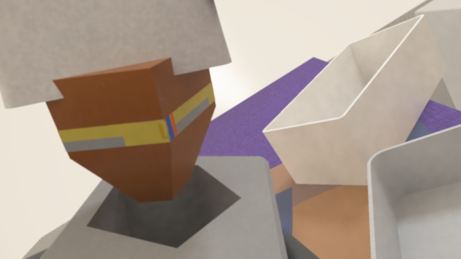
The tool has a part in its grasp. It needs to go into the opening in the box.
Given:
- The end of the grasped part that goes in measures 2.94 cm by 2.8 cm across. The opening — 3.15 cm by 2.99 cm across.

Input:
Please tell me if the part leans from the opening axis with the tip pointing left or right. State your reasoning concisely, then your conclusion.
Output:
Tip at [162, 187]
30 mm back along its center line: [123, 56]
If it were straight, that would be at [148, 52]
The difference has a component of 25.6 px left
At about 5.5 px/mm, that's 25.6 / 5.5 = 4.7 mm
Its rear end leans asin(4.7 / 30) = 9° that way, so its tip points right
Answer: Right
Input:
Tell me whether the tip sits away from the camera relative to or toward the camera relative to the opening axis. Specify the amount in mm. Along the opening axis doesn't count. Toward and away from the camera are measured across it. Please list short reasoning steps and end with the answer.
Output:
Tip at [162, 187], opening at [166, 197]
Gap along the axis ≈ 1.1 mm
Pushed straight in, it lands at [162, 191]
Its miss has a component of 7.0 px away from the camera
Scale that way ≈ 2.38 px/mm
Offset = 7.0 / 2.38 = 2.9 mm
Answer: Away, 2.9 mm
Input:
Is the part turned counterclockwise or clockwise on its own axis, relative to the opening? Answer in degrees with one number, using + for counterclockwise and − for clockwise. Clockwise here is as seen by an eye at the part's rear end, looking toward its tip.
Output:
14
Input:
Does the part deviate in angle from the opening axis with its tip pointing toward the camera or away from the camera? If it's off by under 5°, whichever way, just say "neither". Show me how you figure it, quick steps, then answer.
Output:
If it were straight, the part would be seen about 60° from end-on
It's seen about 57° from end-on
Its rear end leans 60 - 57 = 3° toward the camera, so its tip points away from the camera
Answer: neither
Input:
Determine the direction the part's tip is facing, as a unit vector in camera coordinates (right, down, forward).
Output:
[0.14, 0.89, 0.44]
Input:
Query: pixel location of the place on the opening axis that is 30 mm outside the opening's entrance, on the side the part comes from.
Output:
[153, 60]
